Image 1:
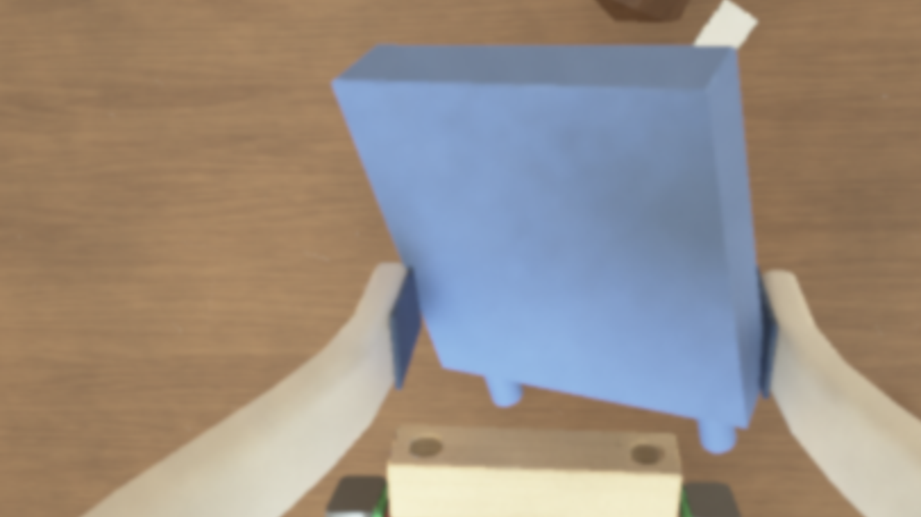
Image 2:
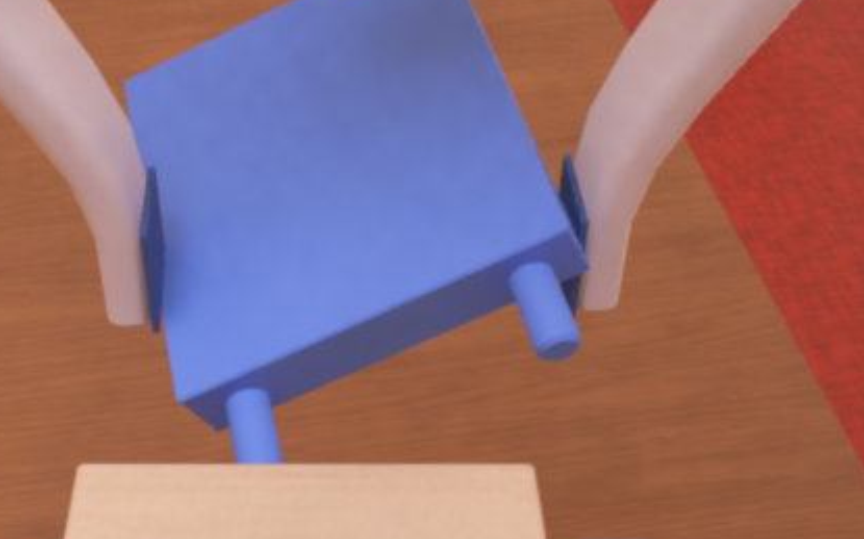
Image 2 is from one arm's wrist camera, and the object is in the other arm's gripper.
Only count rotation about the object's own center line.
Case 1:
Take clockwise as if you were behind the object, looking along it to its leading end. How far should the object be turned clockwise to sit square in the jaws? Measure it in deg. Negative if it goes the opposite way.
-23
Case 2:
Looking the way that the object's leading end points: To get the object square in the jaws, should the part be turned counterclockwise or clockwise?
Counterclockwise
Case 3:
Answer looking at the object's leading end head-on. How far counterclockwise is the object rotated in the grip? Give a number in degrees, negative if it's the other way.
23
